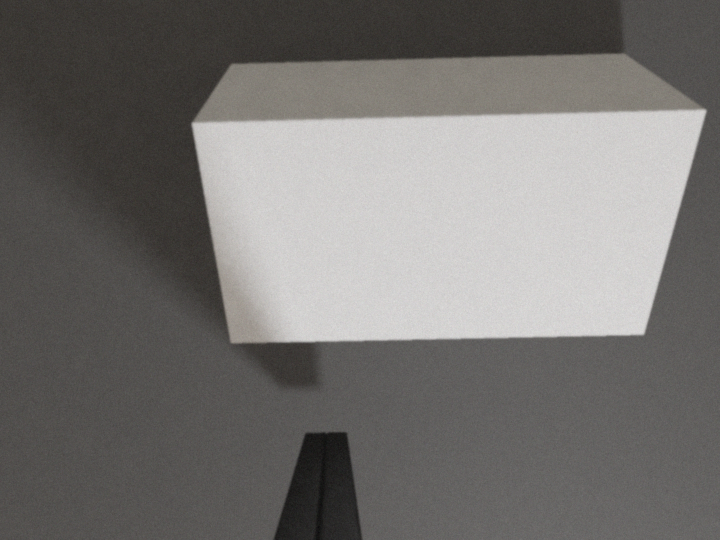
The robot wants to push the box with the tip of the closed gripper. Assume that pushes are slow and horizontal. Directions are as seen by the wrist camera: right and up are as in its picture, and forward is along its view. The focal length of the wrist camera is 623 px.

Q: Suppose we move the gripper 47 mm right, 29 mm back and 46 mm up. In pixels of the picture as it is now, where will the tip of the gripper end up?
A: [588, 236]

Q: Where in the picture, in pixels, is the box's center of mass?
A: [431, 195]

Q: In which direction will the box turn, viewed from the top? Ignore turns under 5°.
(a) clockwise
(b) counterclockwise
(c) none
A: b
